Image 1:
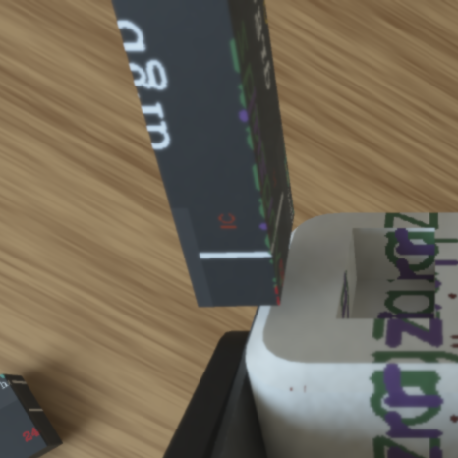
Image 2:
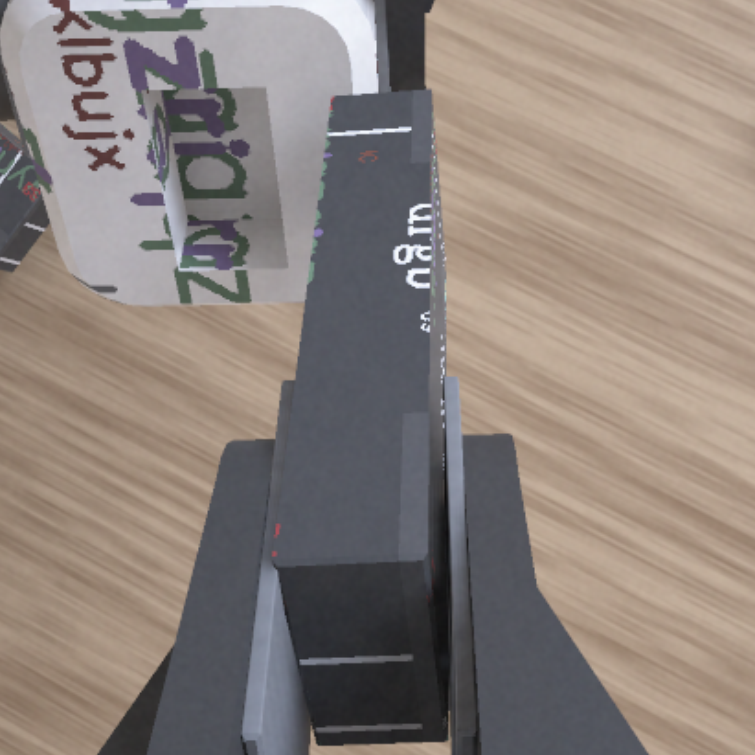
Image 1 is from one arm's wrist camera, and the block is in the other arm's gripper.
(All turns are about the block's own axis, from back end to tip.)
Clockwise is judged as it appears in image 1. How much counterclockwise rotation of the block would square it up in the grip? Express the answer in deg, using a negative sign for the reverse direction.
-3
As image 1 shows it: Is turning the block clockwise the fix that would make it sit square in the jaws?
Yes
